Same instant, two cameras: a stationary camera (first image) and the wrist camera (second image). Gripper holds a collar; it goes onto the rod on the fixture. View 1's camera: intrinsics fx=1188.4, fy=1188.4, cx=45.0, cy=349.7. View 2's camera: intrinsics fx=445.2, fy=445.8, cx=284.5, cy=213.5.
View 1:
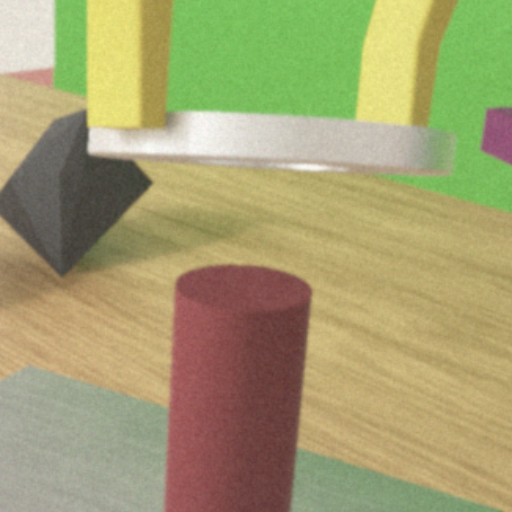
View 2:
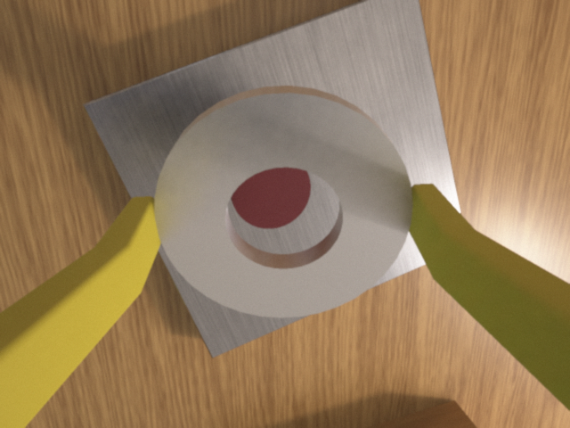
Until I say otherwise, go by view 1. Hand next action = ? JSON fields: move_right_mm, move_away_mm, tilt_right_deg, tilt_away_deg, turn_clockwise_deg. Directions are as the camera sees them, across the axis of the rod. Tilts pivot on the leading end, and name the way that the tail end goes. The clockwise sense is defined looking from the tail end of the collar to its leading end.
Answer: {"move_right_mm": -2.3, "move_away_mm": 0.3, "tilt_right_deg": -1, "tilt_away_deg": -16, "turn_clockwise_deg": 0}
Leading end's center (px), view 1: [265, 164]
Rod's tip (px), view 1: [243, 286]
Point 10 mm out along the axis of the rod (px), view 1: [246, 234]
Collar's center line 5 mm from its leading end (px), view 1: [268, 136]
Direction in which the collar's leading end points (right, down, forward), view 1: [-0.06, 0.99, 0.14]
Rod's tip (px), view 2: [271, 190]
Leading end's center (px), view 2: [283, 208]
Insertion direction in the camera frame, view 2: [-0.22, -0.32, 0.92]
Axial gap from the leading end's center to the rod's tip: 23 mm
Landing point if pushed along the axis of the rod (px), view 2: [266, 185]
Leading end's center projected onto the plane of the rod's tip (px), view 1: [255, 288]
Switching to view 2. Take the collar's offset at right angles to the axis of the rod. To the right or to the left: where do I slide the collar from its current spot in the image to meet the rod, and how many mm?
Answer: To the right, 1 mm
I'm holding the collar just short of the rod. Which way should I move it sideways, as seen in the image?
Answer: Right.
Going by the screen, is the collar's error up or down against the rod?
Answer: The error is up on the screen.
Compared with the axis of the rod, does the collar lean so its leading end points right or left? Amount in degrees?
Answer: Right, 11.4°
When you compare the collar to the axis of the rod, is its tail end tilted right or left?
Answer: Left
